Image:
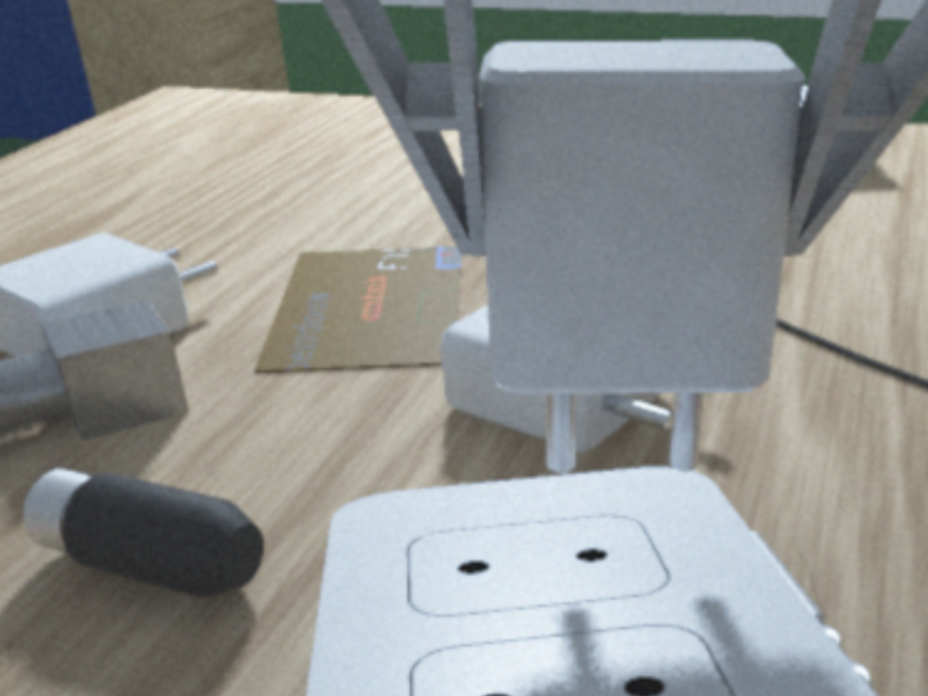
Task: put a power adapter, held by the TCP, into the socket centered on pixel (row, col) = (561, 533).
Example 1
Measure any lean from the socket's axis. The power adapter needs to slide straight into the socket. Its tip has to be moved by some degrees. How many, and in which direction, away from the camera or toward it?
10 degrees, toward the camera.
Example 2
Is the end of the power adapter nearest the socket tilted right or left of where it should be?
left
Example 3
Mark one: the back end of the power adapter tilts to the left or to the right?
right
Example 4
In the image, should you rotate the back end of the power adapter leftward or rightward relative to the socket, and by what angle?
Leftward, 3°
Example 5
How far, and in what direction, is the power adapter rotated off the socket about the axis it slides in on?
7 degrees clockwise
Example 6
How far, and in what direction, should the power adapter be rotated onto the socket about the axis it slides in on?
7 degrees counterclockwise
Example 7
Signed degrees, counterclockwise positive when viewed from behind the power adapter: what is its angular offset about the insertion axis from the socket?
-7
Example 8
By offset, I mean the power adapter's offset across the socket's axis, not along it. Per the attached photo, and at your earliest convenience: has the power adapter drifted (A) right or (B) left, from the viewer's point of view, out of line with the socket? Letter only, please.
A
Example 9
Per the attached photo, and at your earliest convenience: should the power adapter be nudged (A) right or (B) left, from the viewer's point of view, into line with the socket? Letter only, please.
B
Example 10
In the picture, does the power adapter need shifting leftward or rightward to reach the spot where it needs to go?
It needs shifting leftward.
